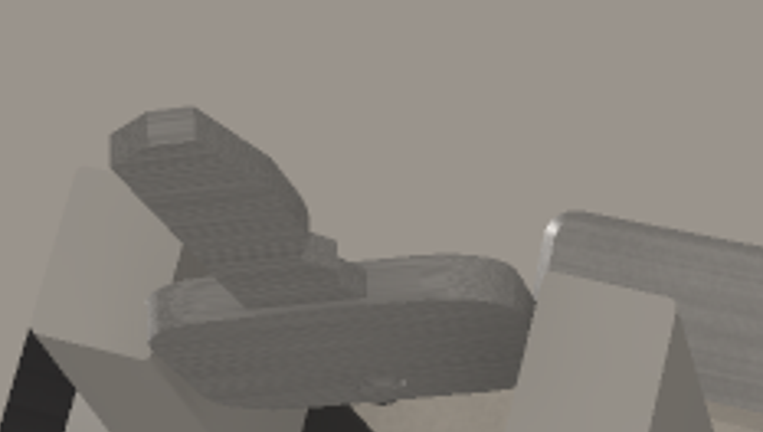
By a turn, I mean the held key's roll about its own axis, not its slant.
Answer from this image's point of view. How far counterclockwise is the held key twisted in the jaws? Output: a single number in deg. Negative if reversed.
17.9
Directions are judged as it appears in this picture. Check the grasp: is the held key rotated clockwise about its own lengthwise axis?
No
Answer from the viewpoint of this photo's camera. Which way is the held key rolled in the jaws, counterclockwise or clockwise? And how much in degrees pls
17.9 deg counterclockwise
